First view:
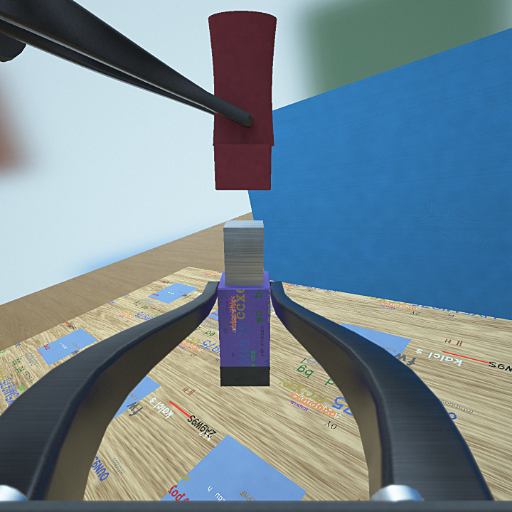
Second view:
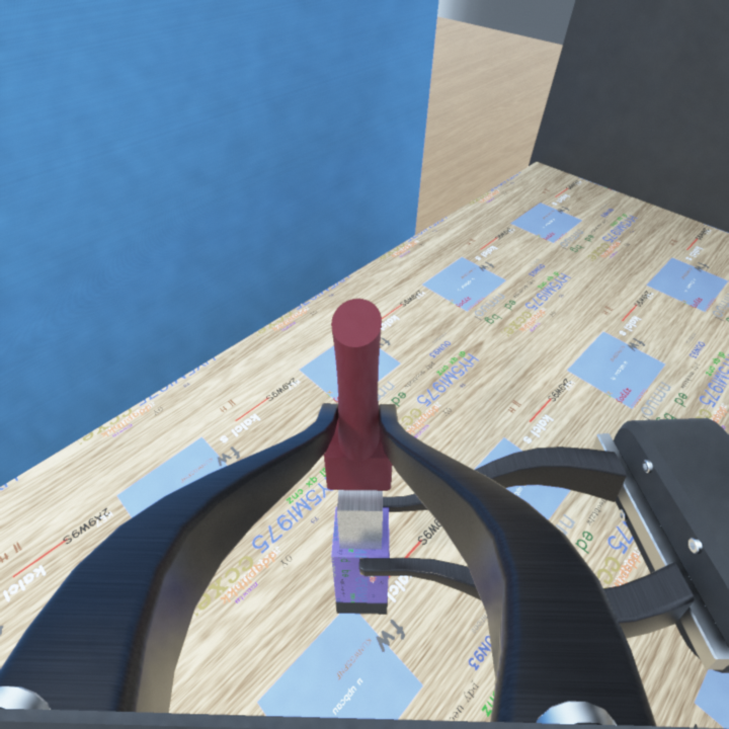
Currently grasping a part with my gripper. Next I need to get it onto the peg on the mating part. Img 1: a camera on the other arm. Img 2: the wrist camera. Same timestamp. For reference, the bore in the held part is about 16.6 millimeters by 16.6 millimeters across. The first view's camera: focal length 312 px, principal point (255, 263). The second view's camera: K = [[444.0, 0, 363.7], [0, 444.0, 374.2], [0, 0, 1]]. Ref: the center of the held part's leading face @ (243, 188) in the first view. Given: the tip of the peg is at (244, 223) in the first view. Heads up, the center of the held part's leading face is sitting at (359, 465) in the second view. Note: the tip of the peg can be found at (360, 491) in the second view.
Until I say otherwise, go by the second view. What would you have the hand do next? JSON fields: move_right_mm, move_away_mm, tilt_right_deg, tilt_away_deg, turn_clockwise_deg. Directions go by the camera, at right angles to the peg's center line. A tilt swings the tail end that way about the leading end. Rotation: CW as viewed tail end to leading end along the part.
{"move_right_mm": 0.0, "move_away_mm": 0.0, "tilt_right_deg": 0, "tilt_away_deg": 0, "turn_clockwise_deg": 0}
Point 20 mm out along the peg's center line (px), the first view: (243, 175)
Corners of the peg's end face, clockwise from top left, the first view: (226, 220), (262, 220), (263, 227), (223, 227)
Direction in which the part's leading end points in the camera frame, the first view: [0.00, 0.95, 0.30]
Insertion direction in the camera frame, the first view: [0.00, 0.95, 0.30]
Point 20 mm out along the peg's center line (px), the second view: (359, 455)
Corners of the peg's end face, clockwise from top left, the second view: (339, 473), (382, 474), (382, 511), (336, 510)
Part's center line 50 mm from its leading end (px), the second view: (357, 347)
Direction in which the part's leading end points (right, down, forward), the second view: [0.01, 0.78, 0.62]
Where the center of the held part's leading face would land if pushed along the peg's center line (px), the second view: (360, 491)
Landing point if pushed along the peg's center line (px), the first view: (244, 223)
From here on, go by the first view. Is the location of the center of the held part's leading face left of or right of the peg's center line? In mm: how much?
0.0 mm
